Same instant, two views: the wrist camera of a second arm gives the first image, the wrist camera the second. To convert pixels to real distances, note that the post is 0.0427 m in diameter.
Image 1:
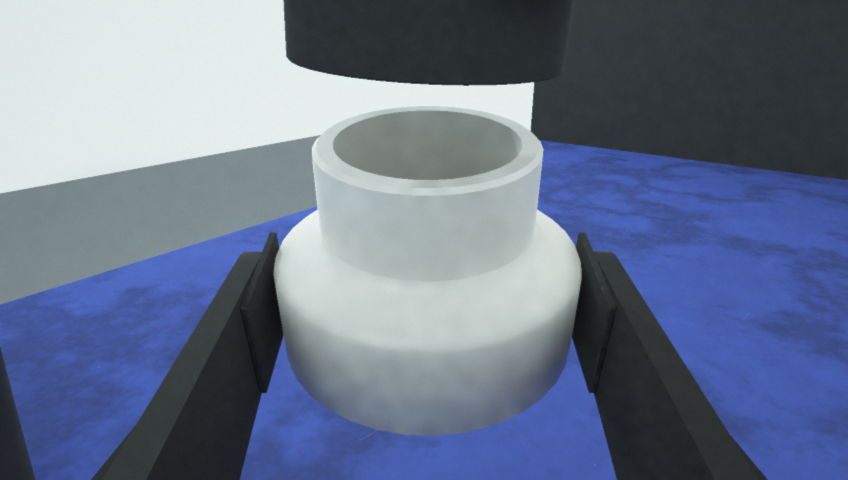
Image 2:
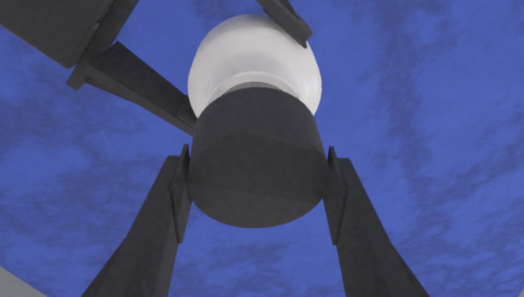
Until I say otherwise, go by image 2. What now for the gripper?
Tilt the grasped component's tail end 3° left and 6° closer to the camera, pivoting on its leading end. Then slide it straight on.
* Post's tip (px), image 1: (427, 140)
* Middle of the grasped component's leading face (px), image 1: (425, 60)
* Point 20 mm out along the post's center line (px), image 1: (427, 27)
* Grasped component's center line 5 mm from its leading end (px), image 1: (427, 30)
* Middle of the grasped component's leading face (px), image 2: (255, 140)
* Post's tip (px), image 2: (255, 120)
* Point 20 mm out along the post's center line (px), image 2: (255, 148)
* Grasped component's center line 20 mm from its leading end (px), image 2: (258, 178)
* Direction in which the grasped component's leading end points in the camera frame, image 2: [-0.06, -0.66, 0.75]
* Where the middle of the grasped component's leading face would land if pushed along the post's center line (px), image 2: (255, 120)
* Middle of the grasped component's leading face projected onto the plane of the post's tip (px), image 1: (425, 140)

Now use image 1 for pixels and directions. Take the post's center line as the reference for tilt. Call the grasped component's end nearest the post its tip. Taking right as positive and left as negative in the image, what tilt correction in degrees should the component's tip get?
3°
